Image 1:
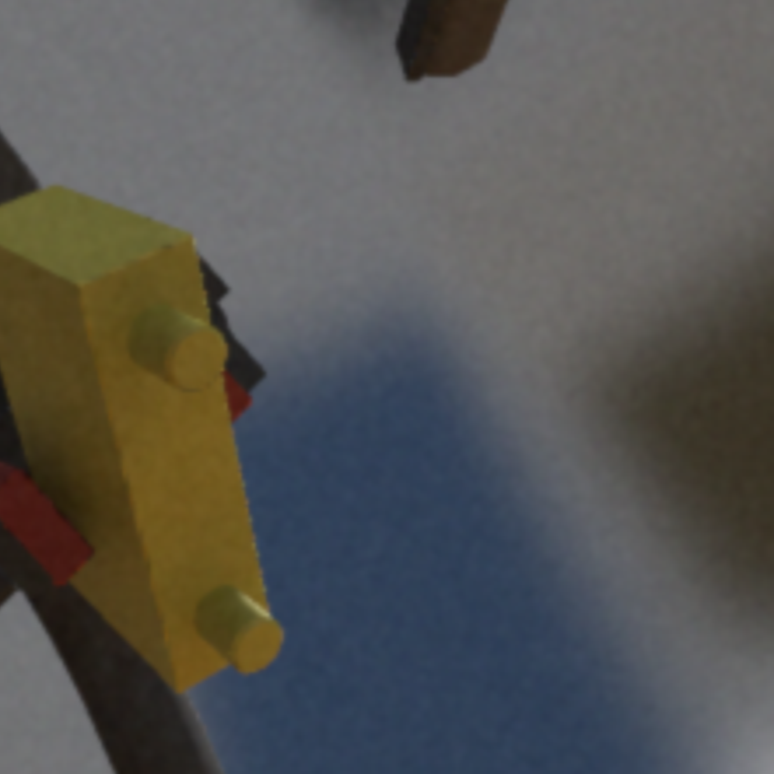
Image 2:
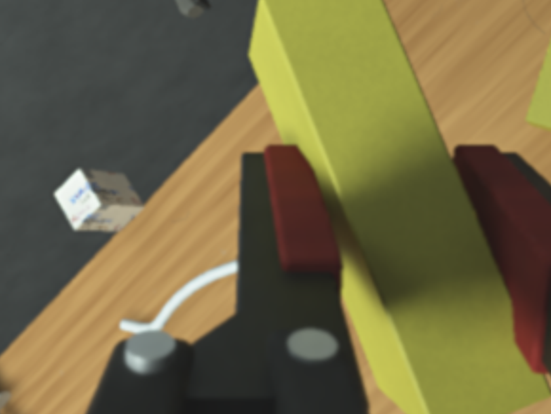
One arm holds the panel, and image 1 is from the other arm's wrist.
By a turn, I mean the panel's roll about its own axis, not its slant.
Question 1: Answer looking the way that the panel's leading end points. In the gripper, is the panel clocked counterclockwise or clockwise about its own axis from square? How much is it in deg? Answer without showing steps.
counterclockwise, 20°

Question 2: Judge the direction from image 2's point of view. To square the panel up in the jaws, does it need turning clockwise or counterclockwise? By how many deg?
clockwise, 20°

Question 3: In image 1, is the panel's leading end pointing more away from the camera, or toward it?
toward
